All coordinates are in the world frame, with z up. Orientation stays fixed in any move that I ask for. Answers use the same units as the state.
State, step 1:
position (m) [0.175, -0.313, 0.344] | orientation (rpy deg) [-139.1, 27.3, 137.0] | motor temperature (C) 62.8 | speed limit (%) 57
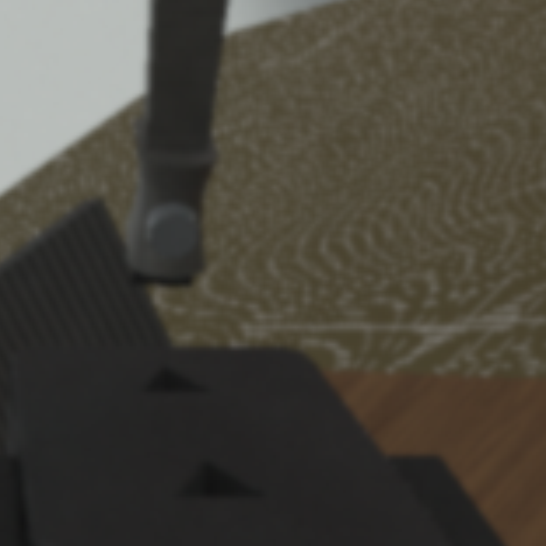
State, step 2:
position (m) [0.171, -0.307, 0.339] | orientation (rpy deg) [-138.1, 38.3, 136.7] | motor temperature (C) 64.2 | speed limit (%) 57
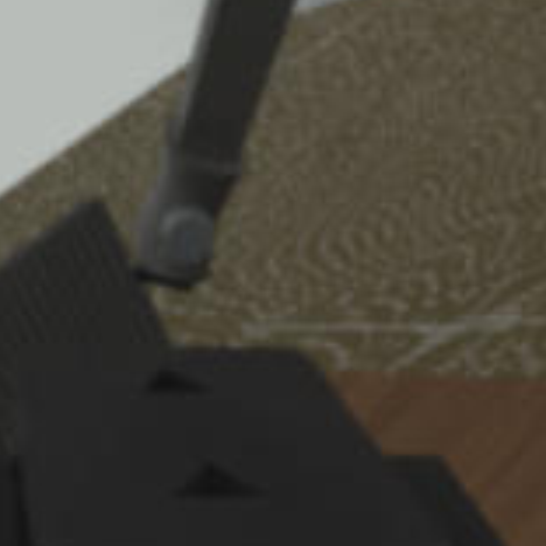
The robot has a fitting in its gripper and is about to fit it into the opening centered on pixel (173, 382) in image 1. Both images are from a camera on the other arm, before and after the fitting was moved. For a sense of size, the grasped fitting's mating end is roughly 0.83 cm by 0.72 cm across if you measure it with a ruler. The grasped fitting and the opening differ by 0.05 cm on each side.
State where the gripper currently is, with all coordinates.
[0.171, -0.307, 0.339]
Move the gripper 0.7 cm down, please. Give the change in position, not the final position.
[0.000, 0.000, -0.007]
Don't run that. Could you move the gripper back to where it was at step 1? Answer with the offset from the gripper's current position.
[0.004, -0.006, 0.005]
